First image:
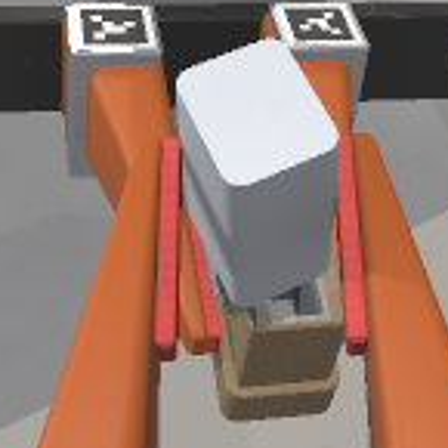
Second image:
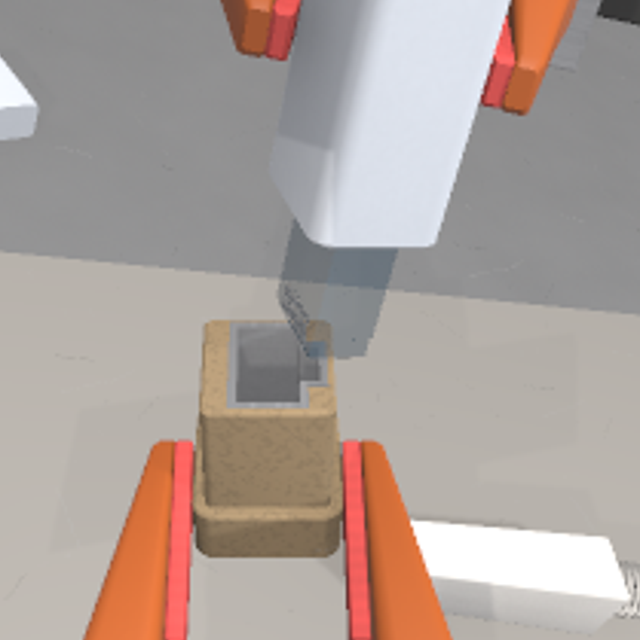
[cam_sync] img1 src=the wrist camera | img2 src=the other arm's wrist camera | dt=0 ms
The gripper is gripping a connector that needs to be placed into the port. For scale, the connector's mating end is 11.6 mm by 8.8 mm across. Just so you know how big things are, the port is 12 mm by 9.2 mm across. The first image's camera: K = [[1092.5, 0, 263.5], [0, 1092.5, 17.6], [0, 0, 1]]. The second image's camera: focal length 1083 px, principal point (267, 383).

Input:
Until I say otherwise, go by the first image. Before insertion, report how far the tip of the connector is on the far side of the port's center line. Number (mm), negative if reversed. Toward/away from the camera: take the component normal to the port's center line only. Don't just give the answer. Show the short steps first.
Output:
The first image: tip at (260, 286), port at (292, 280)
The second image: tip at (319, 328), port at (267, 363)
Let g be the gap along the axis, d the offset away from the first image's camera, and s the offset to the right in the first image
s ≈ -4.2 mm
In the first image it looks -2.2 mm out along the axis: 0.58 g + 0.82 d + 0.02 s = -2.2
In the second image it looks 4.0 mm out along the axis: 0.72 g - 0.63 d + 0.27 s = 4.0
Solving: g = 3.0 mm, d = -4.7 mm
Answer: -4.7
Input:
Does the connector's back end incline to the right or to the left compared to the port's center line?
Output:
Left
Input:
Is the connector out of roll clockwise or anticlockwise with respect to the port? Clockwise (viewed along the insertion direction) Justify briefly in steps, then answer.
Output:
Across its tip, its midline runs from (231, 299) to (288, 274)
Matched to the port, that would run from (229, 291) to (290, 281)
So it's rolled about 16° anticlockwise
Answer: Anticlockwise
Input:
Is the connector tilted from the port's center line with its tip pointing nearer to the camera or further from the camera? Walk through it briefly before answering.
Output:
If it were straight, the connector would be seen about 34° from end-on
It's seen about 24° from end-on
Its back end leans 34 - 24 = 10° nearer to the camera, so its tip points further from the camera
Answer: Further
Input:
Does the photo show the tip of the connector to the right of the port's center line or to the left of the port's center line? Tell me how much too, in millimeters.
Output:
4.2 mm left
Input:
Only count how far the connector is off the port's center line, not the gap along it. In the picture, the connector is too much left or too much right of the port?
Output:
Too much left
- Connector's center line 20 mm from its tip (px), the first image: (258, 220)
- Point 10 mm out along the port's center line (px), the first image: (303, 239)
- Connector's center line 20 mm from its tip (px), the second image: (359, 165)
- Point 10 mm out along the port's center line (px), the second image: (267, 294)
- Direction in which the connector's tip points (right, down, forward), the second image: [-0.18, 0.79, 0.59]
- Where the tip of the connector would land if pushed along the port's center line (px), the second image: (318, 347)
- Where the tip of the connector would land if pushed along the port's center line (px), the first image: (257, 298)
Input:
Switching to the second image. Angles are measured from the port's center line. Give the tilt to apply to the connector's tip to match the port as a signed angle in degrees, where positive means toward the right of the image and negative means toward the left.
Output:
+10°
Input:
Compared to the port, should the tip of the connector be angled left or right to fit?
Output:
Right.
